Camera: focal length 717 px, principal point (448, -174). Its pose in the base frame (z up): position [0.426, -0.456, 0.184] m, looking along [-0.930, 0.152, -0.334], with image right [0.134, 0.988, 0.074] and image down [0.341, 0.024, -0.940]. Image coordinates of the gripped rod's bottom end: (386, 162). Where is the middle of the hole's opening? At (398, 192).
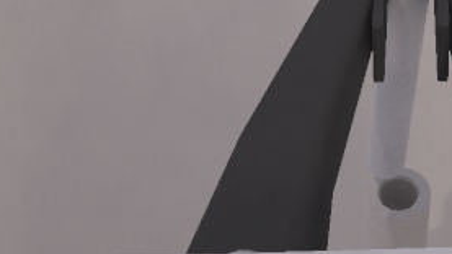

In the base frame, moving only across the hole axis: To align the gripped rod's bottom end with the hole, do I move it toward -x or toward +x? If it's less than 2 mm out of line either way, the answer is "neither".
+x
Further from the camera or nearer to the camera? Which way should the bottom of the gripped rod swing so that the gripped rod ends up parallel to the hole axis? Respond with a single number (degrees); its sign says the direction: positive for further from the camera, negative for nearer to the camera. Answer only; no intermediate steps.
-7
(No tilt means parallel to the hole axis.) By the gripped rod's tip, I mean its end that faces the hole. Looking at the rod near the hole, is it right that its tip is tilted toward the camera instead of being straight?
No
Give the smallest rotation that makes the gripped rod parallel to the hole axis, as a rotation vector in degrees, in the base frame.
[2, -7, 0]
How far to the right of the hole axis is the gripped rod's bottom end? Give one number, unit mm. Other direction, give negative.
-3.5
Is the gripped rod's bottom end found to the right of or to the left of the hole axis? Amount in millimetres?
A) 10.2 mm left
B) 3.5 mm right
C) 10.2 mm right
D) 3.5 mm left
D
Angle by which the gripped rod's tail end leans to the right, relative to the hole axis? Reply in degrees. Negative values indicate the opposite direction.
3
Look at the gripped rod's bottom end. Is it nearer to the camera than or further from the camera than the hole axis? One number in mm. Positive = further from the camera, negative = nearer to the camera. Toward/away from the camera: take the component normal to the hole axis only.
3.3
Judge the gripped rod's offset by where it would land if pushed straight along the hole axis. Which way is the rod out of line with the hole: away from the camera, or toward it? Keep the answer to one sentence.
It is out of line away from the camera.
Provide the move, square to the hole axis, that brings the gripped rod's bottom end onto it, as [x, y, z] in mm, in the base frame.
[3.6, 3.1, 0.0]
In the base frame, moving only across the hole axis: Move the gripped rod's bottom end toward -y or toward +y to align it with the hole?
+y
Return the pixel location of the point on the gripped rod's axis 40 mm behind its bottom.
(402, 36)
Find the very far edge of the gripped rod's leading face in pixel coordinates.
(387, 146)
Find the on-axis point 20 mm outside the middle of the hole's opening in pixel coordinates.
(403, 126)
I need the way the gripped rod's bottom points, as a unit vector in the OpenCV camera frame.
[-0.13, 0.89, 0.44]
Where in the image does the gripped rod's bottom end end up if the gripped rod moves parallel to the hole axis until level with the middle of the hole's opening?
(385, 181)
